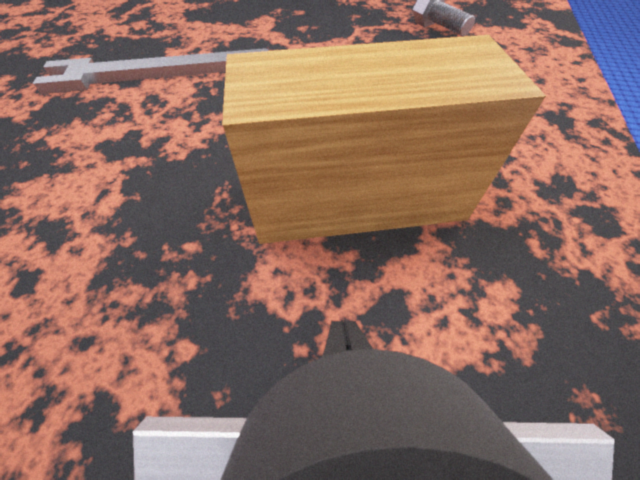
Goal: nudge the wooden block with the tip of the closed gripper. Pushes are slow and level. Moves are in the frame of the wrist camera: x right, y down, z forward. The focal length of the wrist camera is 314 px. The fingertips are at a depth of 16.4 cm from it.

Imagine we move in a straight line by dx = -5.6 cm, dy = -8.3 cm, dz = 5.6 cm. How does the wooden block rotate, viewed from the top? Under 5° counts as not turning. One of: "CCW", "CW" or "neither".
CW

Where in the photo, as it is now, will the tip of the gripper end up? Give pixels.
(257, 187)

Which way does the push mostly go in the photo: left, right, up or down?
up

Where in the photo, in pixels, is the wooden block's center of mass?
(364, 148)
